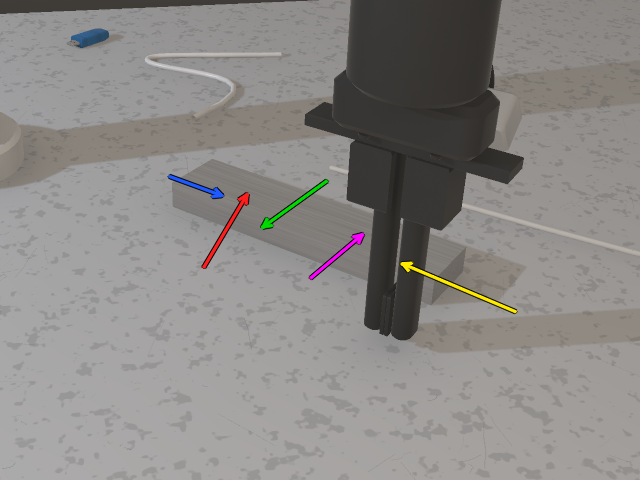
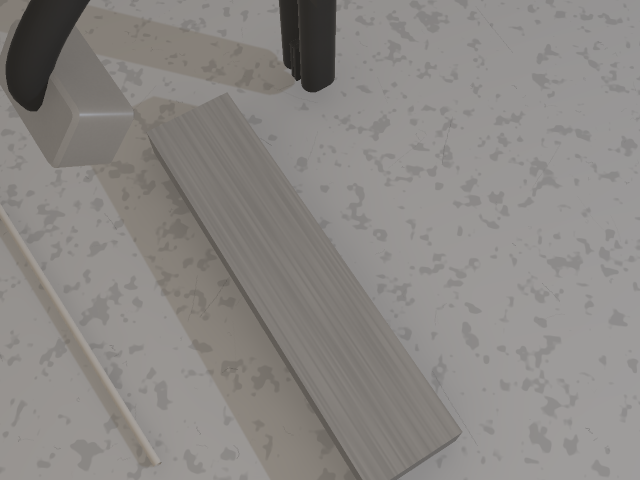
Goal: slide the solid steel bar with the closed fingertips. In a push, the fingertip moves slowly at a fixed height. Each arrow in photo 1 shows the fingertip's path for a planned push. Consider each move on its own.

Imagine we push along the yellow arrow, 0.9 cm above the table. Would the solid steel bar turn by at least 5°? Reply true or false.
false

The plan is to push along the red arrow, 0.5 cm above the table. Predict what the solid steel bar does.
It slides, and turns clockwise by about 25° (seen from above).

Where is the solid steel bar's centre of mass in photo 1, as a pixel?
(312, 225)
